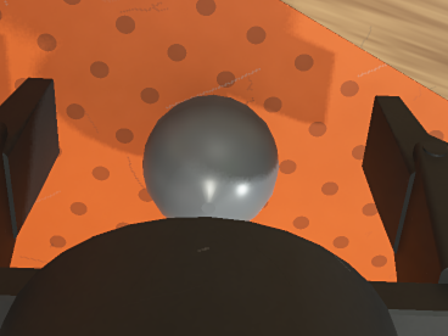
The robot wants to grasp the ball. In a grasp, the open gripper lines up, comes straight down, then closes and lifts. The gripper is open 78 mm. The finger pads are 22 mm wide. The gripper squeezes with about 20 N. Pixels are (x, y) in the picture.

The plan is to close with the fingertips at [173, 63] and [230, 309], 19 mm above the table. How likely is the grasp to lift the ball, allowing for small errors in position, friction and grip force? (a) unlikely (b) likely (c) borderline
b
